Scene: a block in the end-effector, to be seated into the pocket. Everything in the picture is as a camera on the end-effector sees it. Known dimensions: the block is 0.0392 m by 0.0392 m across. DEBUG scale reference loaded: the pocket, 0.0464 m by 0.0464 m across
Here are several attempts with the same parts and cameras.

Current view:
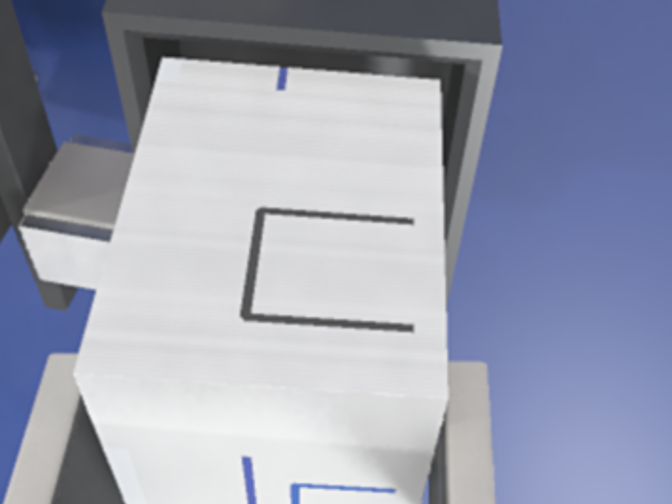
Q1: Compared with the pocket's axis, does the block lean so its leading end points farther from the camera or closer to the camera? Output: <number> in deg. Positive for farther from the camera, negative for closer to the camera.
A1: 0.0
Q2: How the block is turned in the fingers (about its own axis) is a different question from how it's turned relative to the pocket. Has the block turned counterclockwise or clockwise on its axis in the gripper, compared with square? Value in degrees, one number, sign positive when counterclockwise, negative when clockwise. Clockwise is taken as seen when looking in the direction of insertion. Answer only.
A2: -4.2
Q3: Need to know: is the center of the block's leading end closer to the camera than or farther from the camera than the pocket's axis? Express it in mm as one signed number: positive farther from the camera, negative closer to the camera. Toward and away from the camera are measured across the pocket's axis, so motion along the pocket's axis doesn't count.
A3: -3
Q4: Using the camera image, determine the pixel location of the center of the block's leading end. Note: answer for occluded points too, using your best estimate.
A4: [303, 181]
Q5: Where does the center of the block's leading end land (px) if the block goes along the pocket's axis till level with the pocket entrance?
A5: [303, 174]

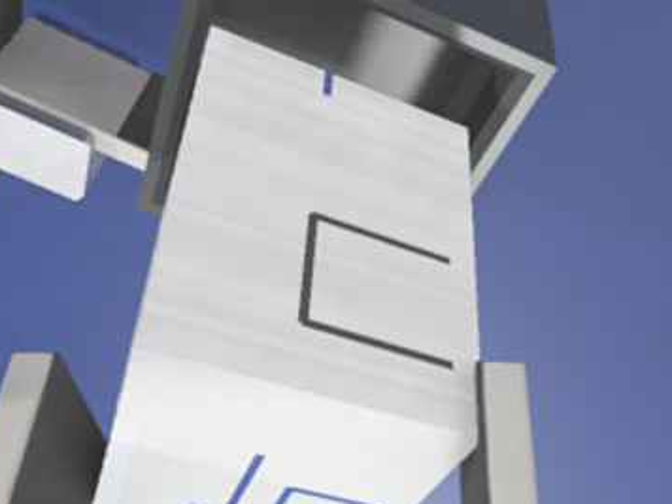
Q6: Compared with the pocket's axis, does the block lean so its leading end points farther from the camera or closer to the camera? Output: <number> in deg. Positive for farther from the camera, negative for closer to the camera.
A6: 0.3
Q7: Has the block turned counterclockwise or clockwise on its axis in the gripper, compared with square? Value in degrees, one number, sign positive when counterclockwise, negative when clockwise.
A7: -23.2
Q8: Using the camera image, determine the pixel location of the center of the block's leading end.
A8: [302, 181]
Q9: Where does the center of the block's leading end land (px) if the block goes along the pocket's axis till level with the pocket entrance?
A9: [307, 142]

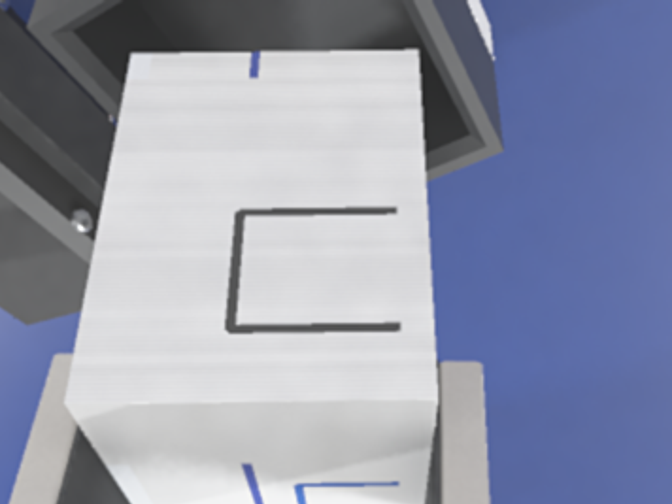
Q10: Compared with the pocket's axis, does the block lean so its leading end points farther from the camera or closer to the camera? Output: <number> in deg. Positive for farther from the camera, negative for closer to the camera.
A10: -0.9
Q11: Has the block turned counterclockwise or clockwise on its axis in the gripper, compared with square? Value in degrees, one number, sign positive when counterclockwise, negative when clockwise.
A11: -0.1
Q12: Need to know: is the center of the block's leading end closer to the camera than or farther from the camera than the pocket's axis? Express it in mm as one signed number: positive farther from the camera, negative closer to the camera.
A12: 3
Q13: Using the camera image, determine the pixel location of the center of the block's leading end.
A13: [289, 163]
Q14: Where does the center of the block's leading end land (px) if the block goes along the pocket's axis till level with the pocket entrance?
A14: [292, 113]

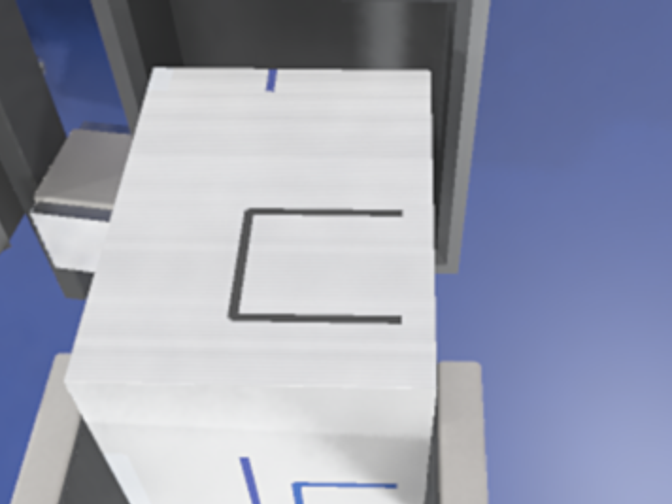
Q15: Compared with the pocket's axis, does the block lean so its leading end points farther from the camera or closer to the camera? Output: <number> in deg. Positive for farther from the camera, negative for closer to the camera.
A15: 0.2
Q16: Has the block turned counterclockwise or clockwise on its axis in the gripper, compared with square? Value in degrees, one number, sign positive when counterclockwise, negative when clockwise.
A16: 0.0
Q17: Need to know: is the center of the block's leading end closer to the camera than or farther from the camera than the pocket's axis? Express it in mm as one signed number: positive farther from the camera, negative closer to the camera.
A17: 3
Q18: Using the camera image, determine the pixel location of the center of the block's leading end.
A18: [302, 182]
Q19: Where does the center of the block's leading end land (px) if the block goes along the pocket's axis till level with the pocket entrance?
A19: [304, 163]

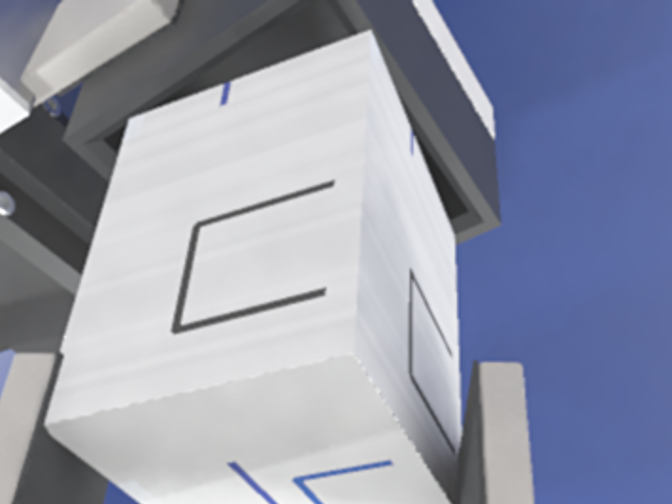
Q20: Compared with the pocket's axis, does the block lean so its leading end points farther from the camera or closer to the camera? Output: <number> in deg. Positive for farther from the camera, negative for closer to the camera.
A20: 0.0
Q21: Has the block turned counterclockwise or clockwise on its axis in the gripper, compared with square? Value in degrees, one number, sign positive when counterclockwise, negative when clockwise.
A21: 21.2
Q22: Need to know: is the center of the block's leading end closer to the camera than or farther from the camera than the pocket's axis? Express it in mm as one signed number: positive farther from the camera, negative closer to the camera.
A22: -8
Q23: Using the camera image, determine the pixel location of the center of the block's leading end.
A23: [303, 181]
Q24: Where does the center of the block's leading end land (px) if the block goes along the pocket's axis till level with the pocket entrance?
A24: [307, 146]

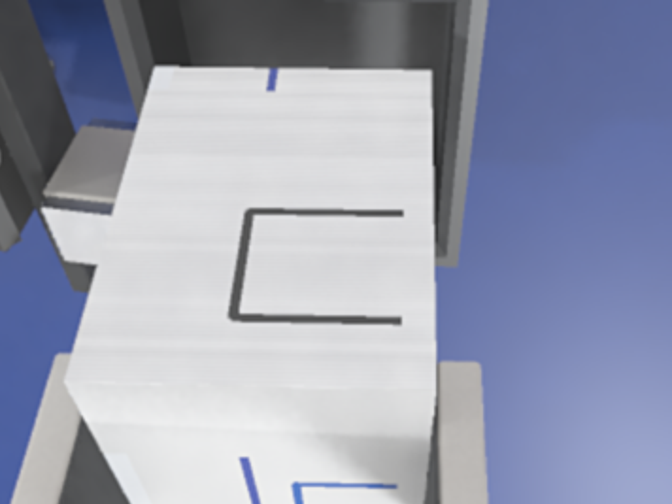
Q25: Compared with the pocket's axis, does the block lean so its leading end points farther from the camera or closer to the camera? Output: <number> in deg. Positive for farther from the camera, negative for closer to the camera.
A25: 0.0
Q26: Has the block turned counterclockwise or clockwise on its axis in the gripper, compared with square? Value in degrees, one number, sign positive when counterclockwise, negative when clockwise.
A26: 0.0
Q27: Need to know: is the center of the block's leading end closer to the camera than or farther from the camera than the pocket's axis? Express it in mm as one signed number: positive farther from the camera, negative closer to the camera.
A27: 0
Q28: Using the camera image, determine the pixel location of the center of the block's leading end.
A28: [303, 181]
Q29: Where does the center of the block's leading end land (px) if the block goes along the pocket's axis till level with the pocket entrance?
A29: [307, 145]

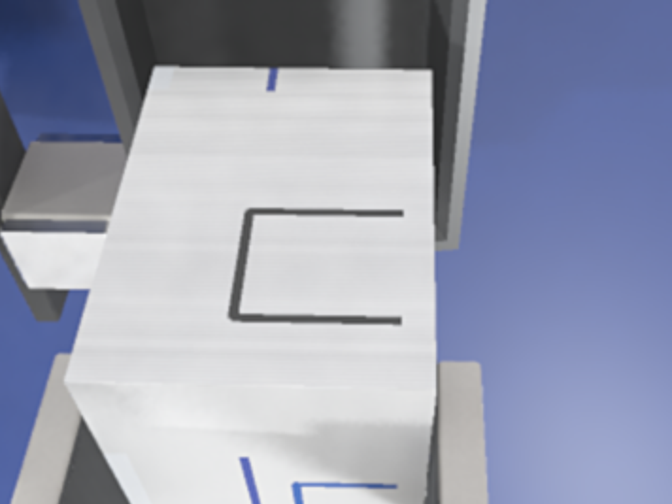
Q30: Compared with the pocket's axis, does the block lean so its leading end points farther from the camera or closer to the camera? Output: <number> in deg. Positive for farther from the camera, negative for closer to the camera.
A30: -0.6
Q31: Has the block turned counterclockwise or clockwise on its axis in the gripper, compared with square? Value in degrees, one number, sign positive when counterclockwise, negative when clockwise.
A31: 0.0
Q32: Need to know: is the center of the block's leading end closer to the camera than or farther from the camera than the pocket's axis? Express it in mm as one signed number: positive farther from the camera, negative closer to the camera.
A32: 7
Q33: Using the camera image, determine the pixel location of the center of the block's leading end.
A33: [303, 181]
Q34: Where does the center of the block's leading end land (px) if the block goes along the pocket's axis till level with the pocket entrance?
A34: [302, 169]

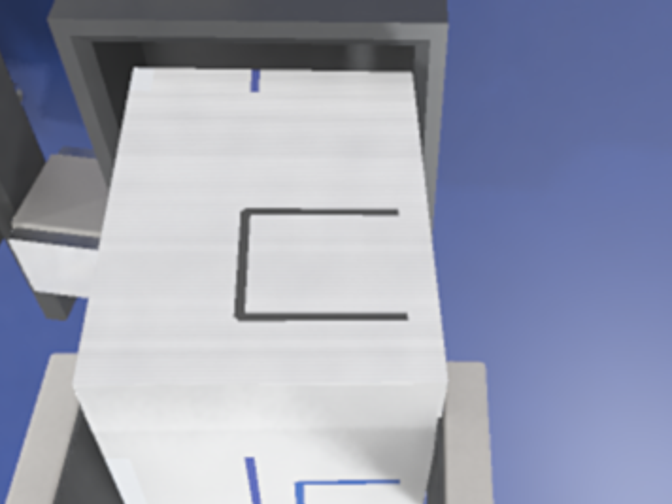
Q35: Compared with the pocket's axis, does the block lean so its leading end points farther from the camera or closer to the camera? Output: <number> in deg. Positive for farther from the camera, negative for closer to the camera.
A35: 1.3
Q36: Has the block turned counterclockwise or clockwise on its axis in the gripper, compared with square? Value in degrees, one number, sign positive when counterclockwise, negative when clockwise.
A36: -2.8
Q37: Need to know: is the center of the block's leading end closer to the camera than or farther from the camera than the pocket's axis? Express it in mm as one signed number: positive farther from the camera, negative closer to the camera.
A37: -2
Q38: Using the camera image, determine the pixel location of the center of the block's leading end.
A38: [281, 183]
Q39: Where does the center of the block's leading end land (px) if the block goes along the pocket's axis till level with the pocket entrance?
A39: [282, 176]
